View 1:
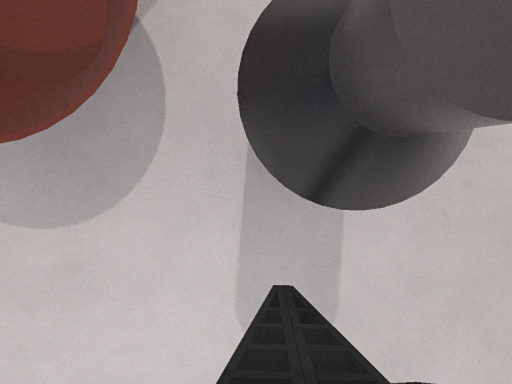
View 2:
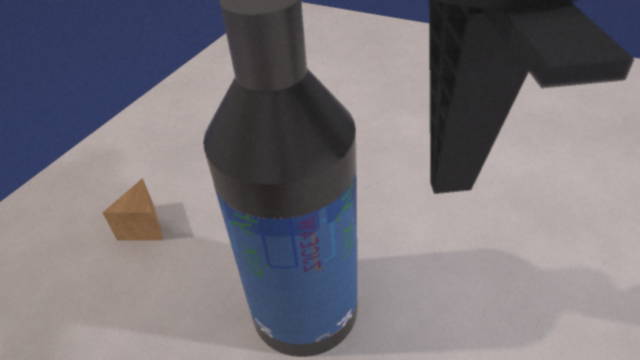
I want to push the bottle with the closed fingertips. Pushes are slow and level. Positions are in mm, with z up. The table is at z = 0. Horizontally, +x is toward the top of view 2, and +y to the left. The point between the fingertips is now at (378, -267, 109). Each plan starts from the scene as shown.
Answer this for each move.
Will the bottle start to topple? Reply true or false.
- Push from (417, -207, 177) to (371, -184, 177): true
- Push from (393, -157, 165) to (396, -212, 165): true
